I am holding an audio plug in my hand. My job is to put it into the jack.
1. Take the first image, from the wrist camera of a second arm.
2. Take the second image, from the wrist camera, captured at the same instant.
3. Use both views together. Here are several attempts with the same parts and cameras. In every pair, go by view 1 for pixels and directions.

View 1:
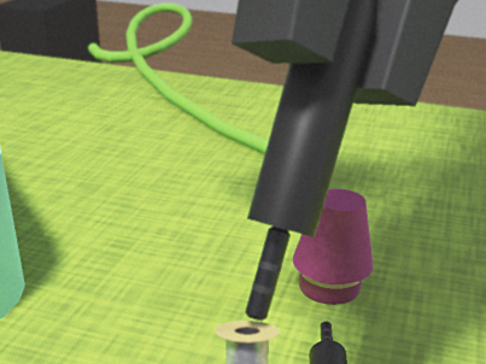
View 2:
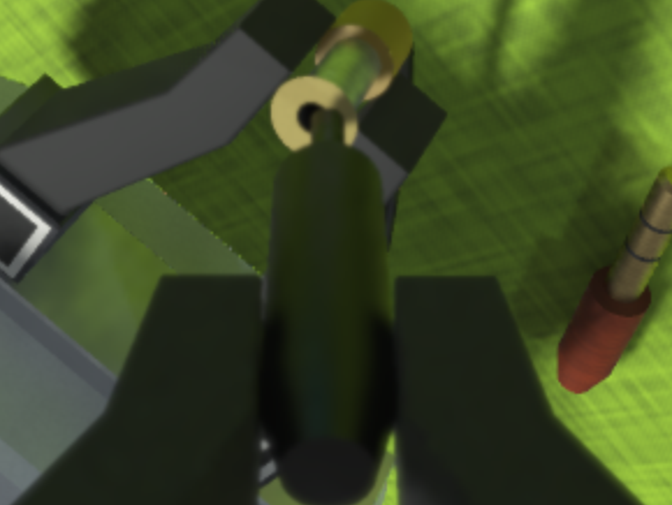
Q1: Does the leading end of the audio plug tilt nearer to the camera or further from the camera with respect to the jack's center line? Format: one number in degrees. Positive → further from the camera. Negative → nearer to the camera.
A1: -9.7
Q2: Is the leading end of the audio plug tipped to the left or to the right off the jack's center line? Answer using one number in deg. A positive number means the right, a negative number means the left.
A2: -14.6
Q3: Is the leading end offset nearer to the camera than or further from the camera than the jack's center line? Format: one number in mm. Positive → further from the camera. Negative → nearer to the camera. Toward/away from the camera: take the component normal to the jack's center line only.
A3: 1.8
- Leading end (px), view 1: (255, 318)
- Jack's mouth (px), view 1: (247, 331)
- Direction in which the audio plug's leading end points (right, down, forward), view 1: [-0.27, 0.96, 0.12]

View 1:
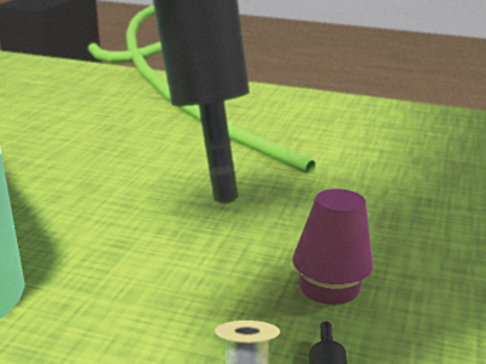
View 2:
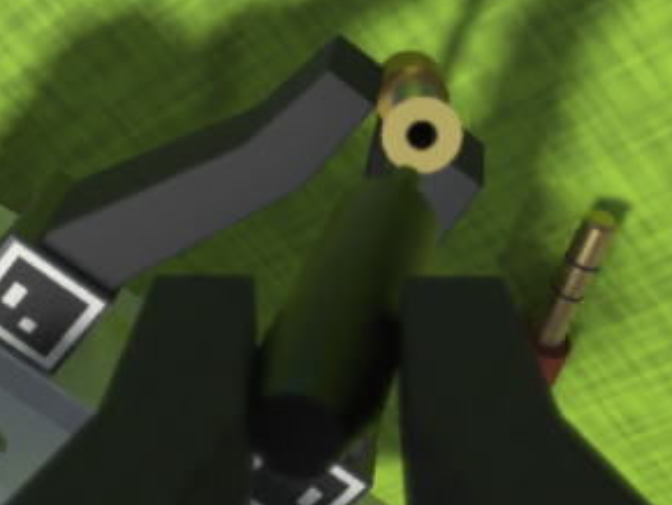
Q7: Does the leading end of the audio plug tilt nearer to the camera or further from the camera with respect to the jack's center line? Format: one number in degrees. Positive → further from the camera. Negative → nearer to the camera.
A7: 7.9
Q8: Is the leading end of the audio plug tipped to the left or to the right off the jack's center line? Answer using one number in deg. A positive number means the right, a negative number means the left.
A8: 8.8
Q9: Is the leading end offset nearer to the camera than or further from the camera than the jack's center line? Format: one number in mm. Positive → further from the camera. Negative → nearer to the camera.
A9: -0.9
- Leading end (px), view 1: (226, 201)
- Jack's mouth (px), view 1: (247, 331)
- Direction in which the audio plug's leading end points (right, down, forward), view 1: [0.15, 0.90, 0.41]

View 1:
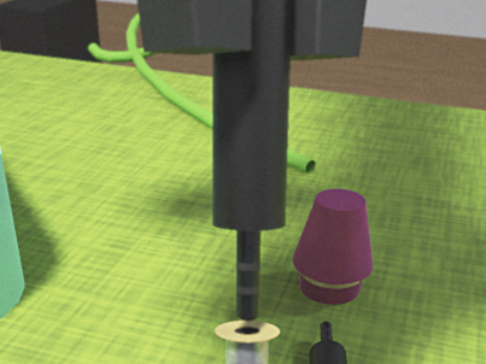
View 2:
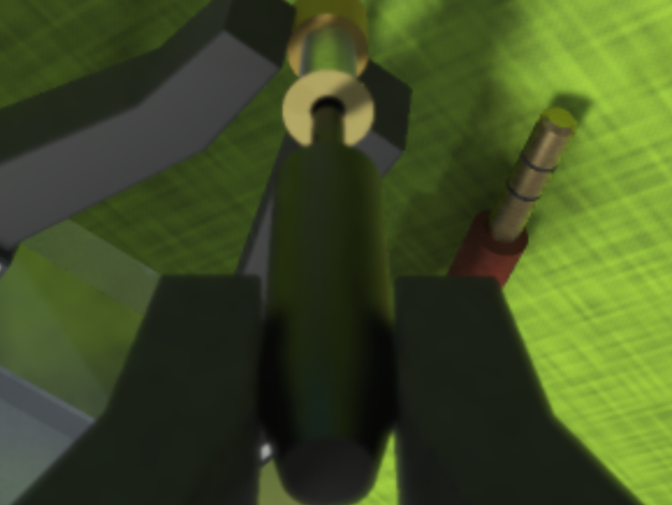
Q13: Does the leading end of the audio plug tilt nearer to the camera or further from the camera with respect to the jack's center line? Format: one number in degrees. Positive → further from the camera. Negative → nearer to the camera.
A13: 0.0
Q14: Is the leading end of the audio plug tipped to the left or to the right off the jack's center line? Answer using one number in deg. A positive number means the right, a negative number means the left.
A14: 0.0
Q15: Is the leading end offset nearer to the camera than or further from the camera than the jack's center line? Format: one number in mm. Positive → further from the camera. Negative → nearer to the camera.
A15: 0.0
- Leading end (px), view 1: (247, 318)
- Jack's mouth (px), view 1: (247, 331)
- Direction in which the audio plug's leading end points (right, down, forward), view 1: [-0.01, 0.96, 0.29]
